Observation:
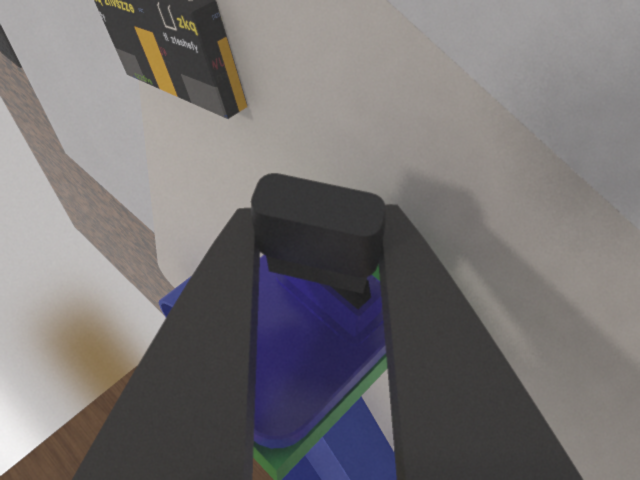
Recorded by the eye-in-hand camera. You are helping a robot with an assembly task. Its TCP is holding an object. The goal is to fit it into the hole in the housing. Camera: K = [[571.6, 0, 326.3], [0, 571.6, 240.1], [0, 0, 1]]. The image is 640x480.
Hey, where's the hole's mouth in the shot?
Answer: (333, 270)
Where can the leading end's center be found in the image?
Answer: (319, 269)
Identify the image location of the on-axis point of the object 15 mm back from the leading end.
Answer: (318, 237)
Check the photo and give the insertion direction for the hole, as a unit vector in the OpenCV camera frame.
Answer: [-0.05, 0.57, 0.82]
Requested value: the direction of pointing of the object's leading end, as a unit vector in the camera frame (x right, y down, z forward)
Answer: [0.00, 0.52, 0.85]
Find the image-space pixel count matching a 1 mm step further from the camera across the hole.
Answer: 3.3
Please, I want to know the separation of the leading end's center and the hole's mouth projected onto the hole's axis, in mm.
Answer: 6.1
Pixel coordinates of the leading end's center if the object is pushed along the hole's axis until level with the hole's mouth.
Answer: (318, 282)
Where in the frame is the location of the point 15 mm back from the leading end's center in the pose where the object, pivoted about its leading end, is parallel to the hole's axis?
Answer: (321, 234)
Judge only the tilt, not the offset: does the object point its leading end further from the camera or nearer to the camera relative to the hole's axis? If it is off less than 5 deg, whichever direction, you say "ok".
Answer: ok
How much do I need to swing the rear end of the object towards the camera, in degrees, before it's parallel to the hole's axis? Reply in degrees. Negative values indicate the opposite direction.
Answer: -4
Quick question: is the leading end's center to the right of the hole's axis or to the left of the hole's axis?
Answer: Left
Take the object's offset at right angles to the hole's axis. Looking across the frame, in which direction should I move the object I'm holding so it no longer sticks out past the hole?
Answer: To the right.
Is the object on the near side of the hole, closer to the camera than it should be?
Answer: Yes
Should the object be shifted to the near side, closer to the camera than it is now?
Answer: No
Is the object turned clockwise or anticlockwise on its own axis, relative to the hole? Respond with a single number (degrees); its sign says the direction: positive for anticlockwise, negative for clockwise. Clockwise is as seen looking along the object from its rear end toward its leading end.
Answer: +29
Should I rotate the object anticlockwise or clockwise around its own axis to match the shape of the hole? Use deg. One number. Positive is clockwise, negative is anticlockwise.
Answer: +29
